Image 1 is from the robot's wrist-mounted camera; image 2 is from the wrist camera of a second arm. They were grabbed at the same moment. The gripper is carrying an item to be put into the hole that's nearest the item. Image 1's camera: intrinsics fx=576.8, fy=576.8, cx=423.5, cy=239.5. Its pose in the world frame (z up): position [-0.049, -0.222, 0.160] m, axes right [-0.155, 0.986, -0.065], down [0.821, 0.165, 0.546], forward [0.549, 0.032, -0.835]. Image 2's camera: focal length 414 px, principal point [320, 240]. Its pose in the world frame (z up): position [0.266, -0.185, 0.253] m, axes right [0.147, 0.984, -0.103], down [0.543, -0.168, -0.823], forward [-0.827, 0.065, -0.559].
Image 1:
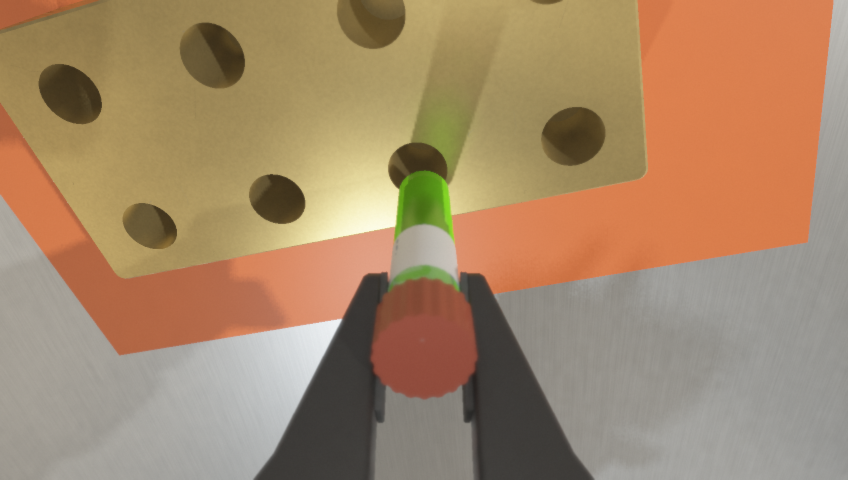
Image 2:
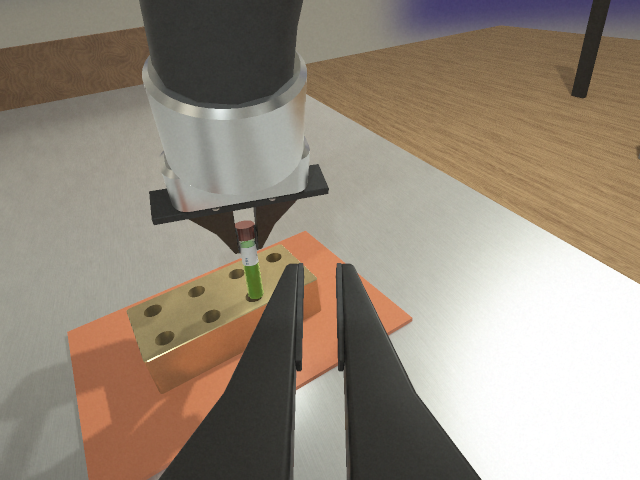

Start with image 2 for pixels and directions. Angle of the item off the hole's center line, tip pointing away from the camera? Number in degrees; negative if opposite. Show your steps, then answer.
If it were straight, the item would be seen about 50° from end-on
It's seen about 57° from end-on
Its rear end leans 57 - 50 = 7° away from the camera, so its tip points towards the camera
Answer: -7

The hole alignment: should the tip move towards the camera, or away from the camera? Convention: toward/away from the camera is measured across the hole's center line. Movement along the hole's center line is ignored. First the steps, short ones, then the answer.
Image 2: tip at [256, 295], hole at [254, 296]
Image 1: tip at [424, 193], hole at [417, 170]
Let g be the gap along the axis, d the offset away from image 2's camera, and s the offset to the right in image 2
s ≈ 1.8 mm
In image 2 it looks 0.1 mm out along the axis: 0.77 g + 0.64 d = 0.1
In image 1 it looks 5.0 mm out along the axis: 0.45 g - 0.89 d - 0.12 s = 5.0
Solving: g = 3.5 mm, d = -4.1 mm
Answer: away

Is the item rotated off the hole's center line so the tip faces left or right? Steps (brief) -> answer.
Tip at [256, 295]
50 mm back along its center line: [246, 237]
If it were straight, that would be at [242, 242]
The difference has a component of 4.4 px right
At about 1.42 px/mm, that's 4.4 / 1.42 = 3.1 mm
Its rear end leans asin(3.1 / 50) = 4° that way, so its tip points left
Answer: left

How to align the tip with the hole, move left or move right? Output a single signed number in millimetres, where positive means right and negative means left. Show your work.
Tip at [256, 295], hole at [254, 296]
Gap along the axis ≈ 3.6 mm
Pushed straight in, it lands at [257, 298]
Its miss has a component of 2.3 px right
Scale that way ≈ 1.29 px/mm
Offset = 2.3 / 1.29 = 1.8 mm
Answer: -1.8
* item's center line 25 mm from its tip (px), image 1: [424, 241]
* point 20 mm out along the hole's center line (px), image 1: [410, 213]
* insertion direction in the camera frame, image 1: [0.06, -0.55, 0.84]
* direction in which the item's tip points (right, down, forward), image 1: [0.00, -0.45, 0.89]
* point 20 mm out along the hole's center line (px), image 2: [249, 276]
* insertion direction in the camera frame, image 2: [0.10, 0.82, 0.56]
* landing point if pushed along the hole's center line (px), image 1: [424, 185]

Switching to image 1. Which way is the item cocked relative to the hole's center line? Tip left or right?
left

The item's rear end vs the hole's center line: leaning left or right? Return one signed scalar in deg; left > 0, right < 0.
-3
